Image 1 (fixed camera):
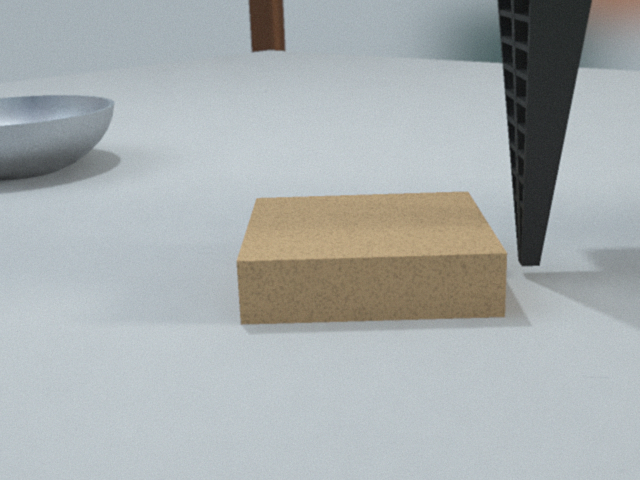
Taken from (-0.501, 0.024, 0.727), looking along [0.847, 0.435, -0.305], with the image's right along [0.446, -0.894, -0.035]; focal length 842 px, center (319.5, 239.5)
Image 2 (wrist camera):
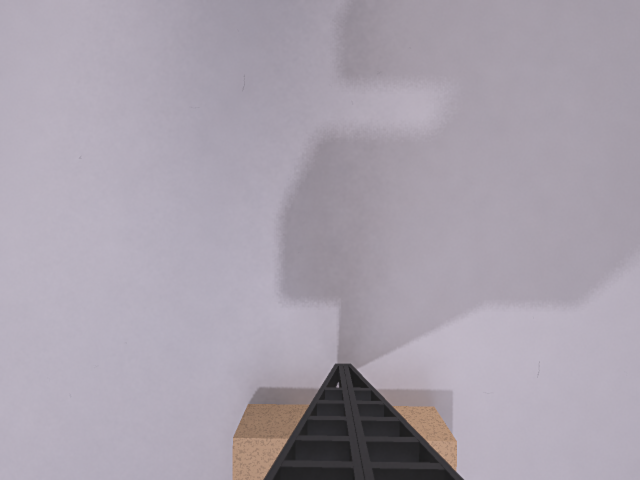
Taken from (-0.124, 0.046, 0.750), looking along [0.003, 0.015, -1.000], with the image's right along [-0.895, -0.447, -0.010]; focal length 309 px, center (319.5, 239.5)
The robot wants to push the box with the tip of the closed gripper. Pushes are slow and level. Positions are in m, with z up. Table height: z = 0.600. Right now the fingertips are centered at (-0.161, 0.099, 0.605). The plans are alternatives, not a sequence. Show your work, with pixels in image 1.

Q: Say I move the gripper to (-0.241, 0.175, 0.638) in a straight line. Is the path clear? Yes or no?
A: Path of the gripper's tip: (528, 263) to (278, 222)
Height above the table: 0.005 m to 0.038 m
After 0.016 m, a finger hits the box at (488, 224).
Answer: No

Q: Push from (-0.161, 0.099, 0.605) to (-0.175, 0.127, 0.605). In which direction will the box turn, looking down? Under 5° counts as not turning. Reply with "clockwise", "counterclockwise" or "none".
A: Center of mass: (366, 250)
Path: (528, 263) to (454, 265)
The line of the push goes through the center of mass.
That leaves almost no lever to turn it.
Answer: none

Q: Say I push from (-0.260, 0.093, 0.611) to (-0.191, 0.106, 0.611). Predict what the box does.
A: Center of mass: (366, 250)
Path: (475, 344) to (493, 271)
Looking along the push, its line passes 0.054 m right of the center of mass.
Pushing on the right turns it counterclockwise.
Answer: It slides, and turns counterclockwise by about 20° (seen from above).

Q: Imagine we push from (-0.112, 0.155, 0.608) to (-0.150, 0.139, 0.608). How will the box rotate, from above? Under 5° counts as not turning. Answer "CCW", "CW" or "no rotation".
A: Center of mass: (366, 250)
Path: (441, 213) to (447, 238)
Looking along the push, its line passes 0.036 m left of the center of mass.
Pushing on the left turns it clockwise.
Answer: CW

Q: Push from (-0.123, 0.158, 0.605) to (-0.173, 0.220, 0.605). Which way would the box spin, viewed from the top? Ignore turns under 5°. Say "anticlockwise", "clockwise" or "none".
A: Center of mass: (366, 250)
Path: (426, 225) to (268, 242)
Looking along the push, its line passes 0.051 m right of the center of mass.
Pushing on the right turns it counterclockwise.
Answer: anticlockwise

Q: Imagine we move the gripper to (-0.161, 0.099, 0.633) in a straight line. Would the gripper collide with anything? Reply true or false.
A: Path of the gripper's tip: (528, 263) to (531, 198)
Height above the table: 0.005 m to 0.033 m
Nothing is in the way.
Answer: false

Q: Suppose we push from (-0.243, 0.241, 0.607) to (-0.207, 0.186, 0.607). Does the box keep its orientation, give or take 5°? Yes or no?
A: Center of mass: (366, 250)
Path: (138, 280) to (297, 268)
The line of the push goes through the center of mass.
That leaves almost no lever to turn it.
Answer: Yes

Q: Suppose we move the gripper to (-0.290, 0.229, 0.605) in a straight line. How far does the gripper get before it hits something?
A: Path of the gripper's tip: (528, 263) to (84, 331)
Height above the table: 0.005 m to 0.005 m
After 0.015 m, a finger hits the box at (487, 222).
Answer: About 0.015 m
